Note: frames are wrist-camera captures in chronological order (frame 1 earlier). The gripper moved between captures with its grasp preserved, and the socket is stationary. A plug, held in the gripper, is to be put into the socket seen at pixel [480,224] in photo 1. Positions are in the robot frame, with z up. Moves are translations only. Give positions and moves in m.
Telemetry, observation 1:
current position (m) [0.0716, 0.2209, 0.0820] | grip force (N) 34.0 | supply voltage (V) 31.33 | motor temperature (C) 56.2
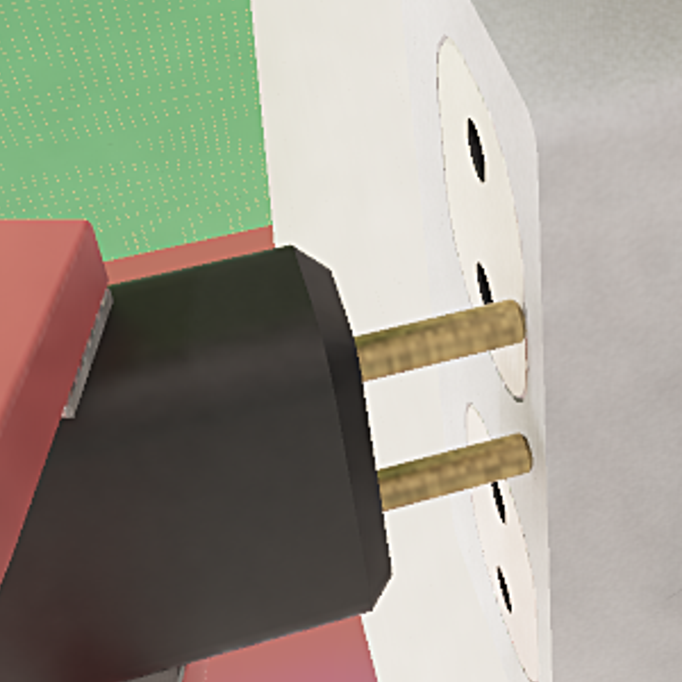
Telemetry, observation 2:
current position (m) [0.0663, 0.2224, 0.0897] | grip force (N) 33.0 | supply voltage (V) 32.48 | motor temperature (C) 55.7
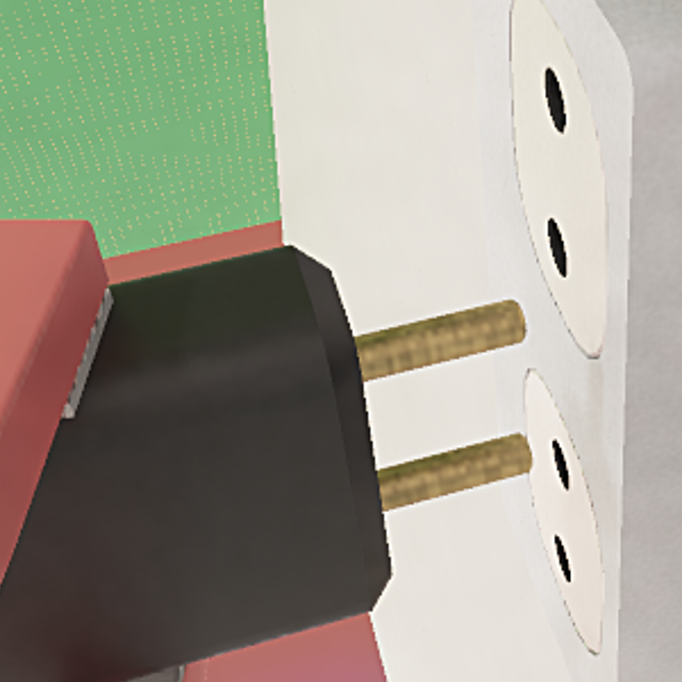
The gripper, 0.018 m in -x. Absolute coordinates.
[0.0483, 0.2224, 0.0897]
